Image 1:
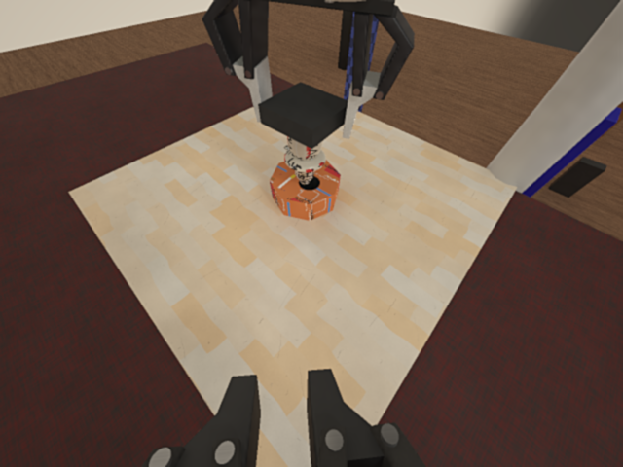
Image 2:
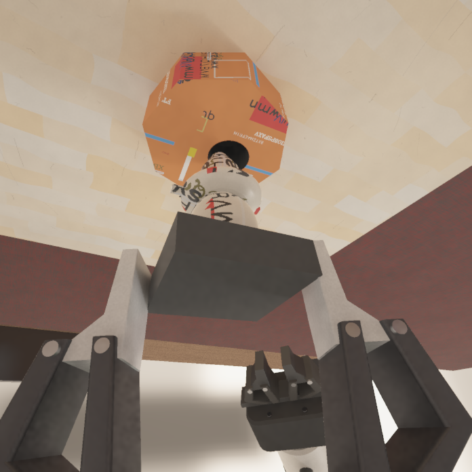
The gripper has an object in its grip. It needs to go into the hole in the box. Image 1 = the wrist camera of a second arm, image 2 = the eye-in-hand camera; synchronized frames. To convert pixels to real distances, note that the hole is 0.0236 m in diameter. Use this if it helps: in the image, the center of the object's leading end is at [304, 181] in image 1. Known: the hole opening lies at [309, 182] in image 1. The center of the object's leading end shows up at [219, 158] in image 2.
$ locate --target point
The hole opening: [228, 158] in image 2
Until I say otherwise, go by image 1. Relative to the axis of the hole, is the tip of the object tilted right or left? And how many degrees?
left, 1 deg
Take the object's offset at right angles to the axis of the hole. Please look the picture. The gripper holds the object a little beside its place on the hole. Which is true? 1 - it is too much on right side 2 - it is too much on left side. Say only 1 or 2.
2
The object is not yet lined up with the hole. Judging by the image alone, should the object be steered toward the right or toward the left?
Toward the right
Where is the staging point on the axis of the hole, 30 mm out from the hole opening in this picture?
[309, 159]
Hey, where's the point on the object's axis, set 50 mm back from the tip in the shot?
[305, 139]
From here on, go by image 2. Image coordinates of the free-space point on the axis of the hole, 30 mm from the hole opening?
[230, 197]
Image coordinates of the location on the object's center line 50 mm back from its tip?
[223, 230]
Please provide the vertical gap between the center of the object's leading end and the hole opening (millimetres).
0.3 mm
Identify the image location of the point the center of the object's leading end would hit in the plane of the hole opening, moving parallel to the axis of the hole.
[219, 158]
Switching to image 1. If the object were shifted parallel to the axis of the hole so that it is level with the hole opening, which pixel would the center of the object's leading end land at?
[304, 181]
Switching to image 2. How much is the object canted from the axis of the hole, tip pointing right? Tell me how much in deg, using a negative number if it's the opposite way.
-1
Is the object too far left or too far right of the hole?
left
